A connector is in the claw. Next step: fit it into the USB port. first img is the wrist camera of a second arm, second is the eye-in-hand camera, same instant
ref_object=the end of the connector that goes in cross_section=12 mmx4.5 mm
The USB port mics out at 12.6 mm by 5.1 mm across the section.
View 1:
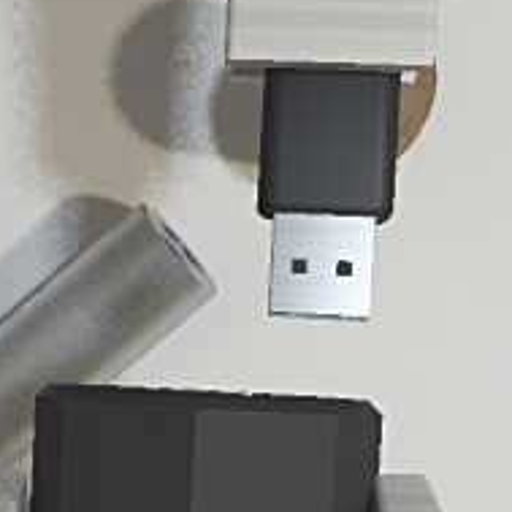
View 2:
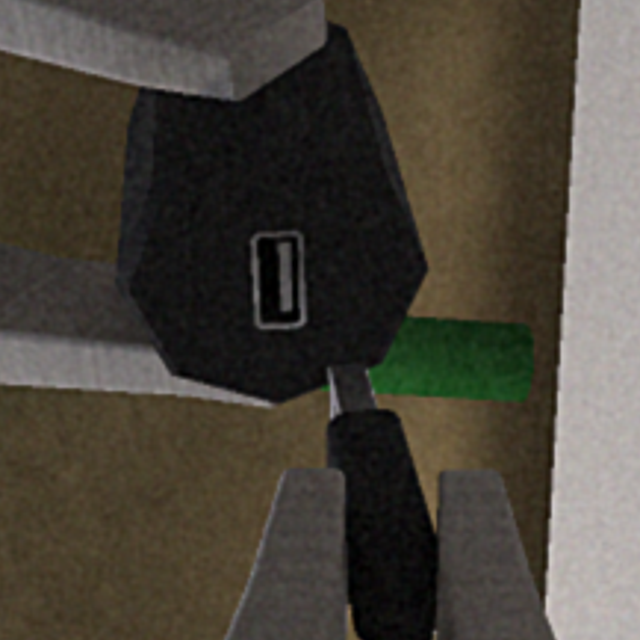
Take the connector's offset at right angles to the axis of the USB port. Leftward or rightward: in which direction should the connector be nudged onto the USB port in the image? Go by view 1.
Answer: Leftward
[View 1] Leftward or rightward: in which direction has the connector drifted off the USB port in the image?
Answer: Rightward
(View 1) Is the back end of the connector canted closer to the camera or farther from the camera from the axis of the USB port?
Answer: farther
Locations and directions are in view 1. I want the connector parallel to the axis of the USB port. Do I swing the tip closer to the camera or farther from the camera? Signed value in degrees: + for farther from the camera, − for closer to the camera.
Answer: 3
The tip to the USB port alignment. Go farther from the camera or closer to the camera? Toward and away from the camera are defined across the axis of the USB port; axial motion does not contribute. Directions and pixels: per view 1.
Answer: closer
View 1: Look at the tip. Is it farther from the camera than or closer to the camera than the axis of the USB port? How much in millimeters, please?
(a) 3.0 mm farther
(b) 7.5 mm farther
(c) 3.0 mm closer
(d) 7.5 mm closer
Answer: b
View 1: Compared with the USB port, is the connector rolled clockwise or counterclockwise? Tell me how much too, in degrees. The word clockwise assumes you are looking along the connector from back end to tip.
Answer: 1 deg counterclockwise
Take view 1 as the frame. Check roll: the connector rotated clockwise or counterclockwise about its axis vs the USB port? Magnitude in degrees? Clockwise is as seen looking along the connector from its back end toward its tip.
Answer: 1 deg counterclockwise
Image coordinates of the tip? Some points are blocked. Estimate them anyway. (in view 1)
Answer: [318, 317]
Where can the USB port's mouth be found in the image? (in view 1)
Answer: [205, 391]
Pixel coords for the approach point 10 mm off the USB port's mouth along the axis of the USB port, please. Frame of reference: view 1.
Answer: [210, 302]
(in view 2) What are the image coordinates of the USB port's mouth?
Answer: [278, 281]
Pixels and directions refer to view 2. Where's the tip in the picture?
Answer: [347, 402]
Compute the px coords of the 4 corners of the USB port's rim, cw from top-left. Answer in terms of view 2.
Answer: [256, 237], [298, 235], [300, 323], [260, 325]
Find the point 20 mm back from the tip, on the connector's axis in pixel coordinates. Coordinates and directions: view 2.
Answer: [374, 505]
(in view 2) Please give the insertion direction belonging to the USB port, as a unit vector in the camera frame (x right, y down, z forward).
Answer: [-0.12, -0.59, 0.80]
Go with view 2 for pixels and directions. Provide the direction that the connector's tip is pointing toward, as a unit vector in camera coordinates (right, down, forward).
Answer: [-0.17, -0.58, 0.80]
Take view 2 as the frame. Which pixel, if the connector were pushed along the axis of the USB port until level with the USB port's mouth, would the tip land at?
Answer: [340, 361]
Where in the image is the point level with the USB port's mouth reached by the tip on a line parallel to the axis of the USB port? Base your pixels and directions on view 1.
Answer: [313, 396]
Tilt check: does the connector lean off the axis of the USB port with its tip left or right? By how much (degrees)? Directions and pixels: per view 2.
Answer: 3 deg left
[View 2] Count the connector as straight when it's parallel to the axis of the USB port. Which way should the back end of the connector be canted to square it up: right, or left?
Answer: It should be canted left.
